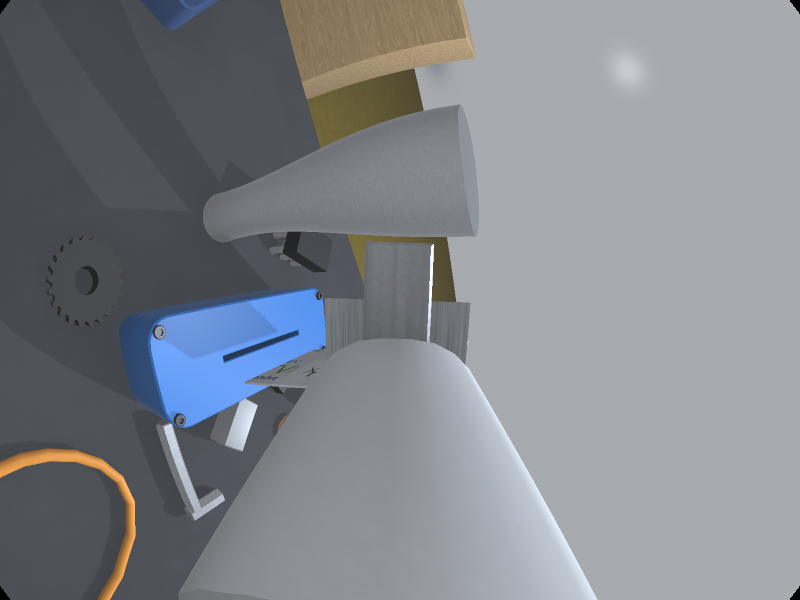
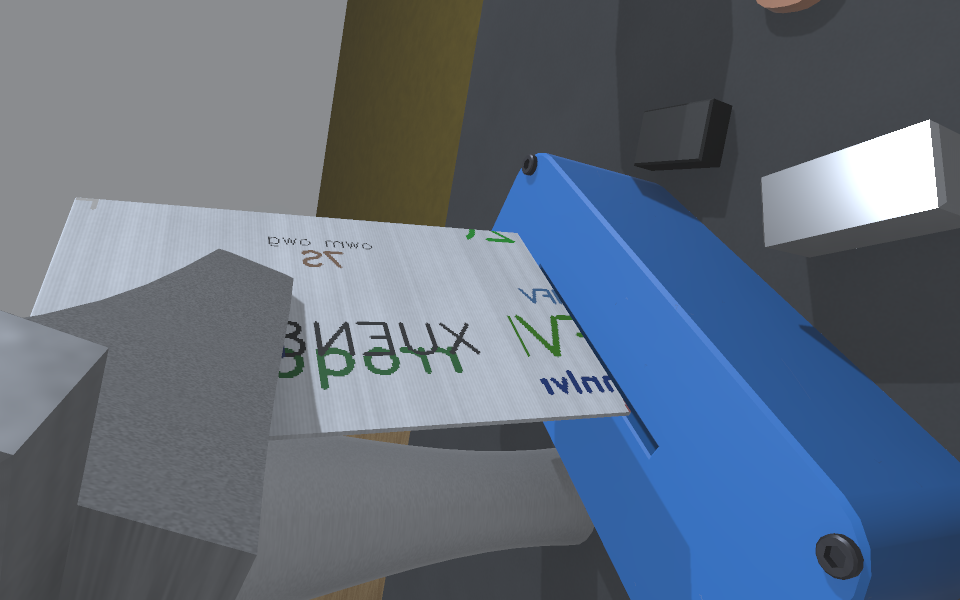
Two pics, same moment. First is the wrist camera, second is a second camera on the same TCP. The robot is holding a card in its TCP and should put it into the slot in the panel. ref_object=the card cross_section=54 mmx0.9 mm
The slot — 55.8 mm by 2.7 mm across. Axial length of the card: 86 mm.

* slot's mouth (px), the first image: (265, 344)
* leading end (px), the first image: (283, 364)
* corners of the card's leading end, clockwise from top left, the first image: (246, 380), (312, 350), (312, 351), (246, 382)
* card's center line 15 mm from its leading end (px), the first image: (306, 364)
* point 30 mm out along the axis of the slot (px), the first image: (311, 349)
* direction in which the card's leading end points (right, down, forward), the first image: [-0.93, 0.11, 0.35]
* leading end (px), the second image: (564, 309)
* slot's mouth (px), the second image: (586, 346)
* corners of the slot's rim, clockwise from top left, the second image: (540, 266), (656, 446), (649, 456), (535, 274)
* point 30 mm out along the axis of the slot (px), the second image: (463, 336)
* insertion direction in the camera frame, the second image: [0.87, 0.11, 0.47]
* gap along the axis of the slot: 11.3 mm
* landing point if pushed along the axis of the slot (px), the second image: (608, 314)
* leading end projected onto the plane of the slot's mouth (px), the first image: (267, 362)
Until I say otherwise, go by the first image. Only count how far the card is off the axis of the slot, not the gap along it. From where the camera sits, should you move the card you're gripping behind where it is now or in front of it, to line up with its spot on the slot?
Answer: In front
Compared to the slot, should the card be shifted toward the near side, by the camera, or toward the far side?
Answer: Toward the near side, 3.1 mm.
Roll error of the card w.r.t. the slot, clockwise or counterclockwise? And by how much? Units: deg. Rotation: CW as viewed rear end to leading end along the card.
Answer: 0 degrees
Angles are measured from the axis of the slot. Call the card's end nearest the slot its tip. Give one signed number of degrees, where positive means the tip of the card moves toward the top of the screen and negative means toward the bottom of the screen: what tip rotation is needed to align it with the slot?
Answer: 6
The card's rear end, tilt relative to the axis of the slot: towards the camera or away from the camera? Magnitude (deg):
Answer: 2 degrees towards
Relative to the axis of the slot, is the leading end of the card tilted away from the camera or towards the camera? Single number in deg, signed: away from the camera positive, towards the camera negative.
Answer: 2
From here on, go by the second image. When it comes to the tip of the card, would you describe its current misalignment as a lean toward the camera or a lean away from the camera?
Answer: Toward
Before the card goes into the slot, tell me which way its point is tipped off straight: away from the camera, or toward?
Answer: Toward
